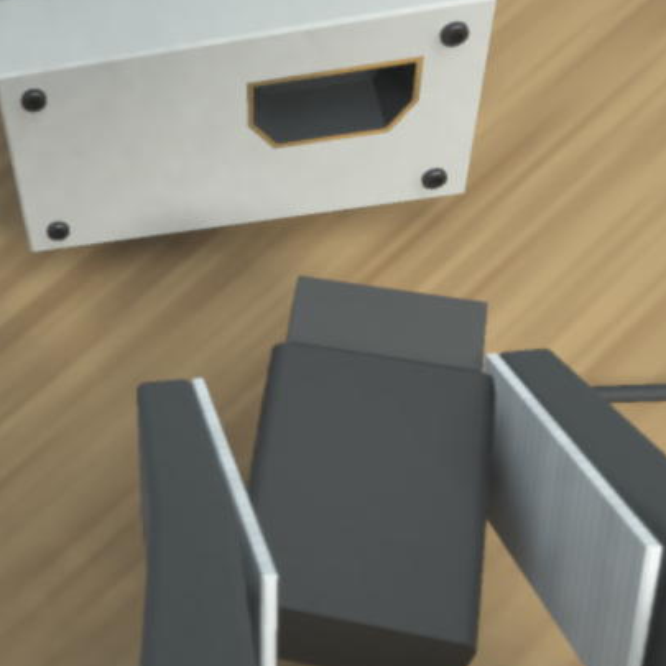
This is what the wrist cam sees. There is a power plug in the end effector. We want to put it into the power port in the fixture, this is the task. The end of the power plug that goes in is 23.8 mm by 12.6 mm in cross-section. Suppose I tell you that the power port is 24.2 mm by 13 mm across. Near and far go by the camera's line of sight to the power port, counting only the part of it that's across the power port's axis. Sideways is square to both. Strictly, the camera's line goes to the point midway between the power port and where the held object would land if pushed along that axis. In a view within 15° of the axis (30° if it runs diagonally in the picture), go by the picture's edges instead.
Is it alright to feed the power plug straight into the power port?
Not yet. Swing the power plug's tail end 16° to the right, pivoting on its tip. Turn it 6° anticlockwise, as seen from its tail end. Shift the power plug 3.7 mm away from the viewer. Then guide it straight in.
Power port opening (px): (332, 105)
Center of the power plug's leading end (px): (383, 315)
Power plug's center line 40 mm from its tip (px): (349, 583)
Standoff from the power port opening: 44.8 mm
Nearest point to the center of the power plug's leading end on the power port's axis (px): (388, 330)
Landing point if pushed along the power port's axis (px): (326, 89)
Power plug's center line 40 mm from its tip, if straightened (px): (449, 579)
